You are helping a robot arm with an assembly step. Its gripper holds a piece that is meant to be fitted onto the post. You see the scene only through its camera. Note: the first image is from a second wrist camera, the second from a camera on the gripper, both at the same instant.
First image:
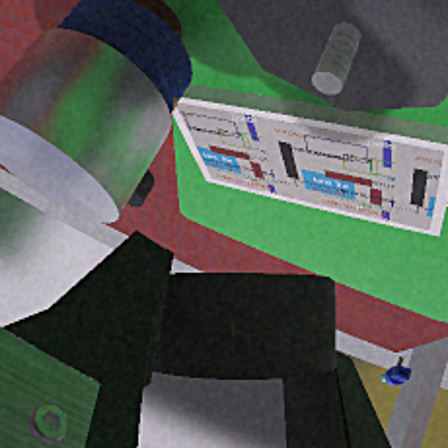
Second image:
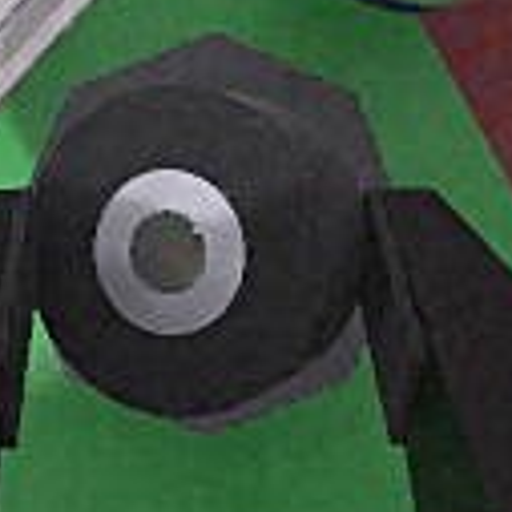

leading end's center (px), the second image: [226, 244]
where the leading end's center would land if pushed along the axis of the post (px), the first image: [329, 71]
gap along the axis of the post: 59.3 mm
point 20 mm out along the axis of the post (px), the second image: [195, 212]
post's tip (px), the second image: [191, 212]
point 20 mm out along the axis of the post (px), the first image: [302, 141]
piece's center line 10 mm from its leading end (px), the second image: [194, 248]
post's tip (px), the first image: [327, 83]
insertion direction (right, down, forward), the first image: [0.40, -0.77, 0.49]
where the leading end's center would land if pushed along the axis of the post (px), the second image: [205, 232]
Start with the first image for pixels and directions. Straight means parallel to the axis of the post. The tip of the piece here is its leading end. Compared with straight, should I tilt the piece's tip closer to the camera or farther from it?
Farther from the camera.
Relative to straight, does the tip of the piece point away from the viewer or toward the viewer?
toward
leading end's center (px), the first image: [238, 280]
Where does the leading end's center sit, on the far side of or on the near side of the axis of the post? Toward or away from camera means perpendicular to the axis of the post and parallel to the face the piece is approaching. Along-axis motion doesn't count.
near side
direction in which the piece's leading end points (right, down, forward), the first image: [0.01, -0.94, 0.34]
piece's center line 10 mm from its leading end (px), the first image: [238, 329]
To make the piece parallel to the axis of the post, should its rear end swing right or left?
left
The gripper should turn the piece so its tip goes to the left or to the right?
So the tip goes to the right.
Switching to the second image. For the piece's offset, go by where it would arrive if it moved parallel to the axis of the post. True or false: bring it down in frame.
False
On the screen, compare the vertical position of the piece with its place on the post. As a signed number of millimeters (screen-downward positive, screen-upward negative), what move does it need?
-3.8 mm
